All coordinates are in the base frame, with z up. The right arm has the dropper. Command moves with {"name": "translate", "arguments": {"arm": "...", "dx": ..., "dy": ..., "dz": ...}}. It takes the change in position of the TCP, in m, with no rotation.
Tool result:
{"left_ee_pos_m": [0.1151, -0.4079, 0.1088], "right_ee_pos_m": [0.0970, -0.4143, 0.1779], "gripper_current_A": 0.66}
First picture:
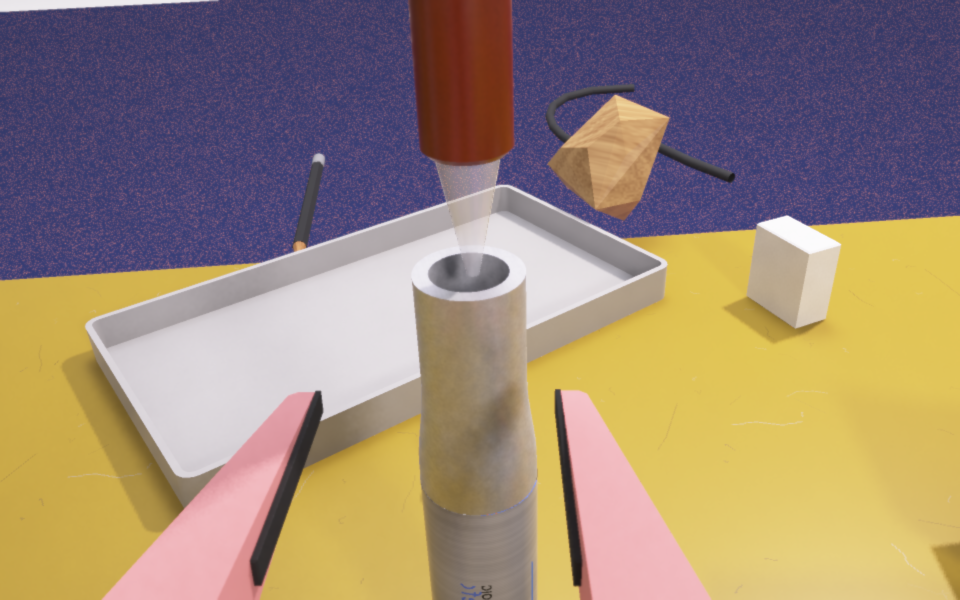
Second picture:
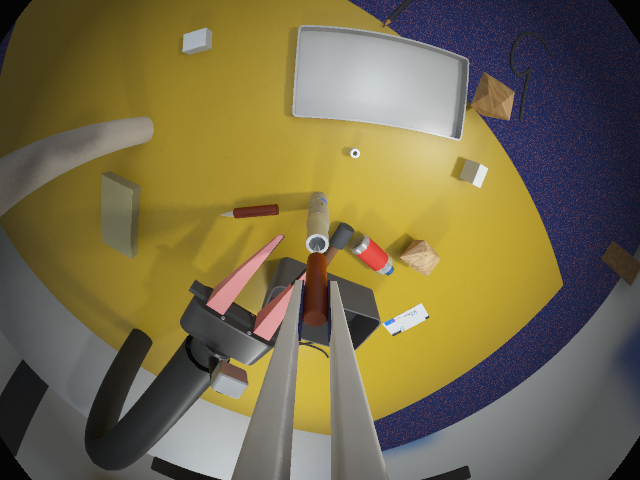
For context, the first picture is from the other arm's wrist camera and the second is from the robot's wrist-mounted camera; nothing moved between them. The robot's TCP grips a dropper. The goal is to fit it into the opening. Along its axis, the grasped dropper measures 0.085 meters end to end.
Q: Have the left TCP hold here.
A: {"name": "translate", "arguments": {"arm": "left", "dx": 0.0000, "dy": 0.0000, "dz": 0.0000}}

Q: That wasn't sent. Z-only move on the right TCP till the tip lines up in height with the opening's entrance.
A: {"name": "translate", "arguments": {"arm": "right", "dx": 0.0000, "dy": 0.0000, "dz": -0.0002}}
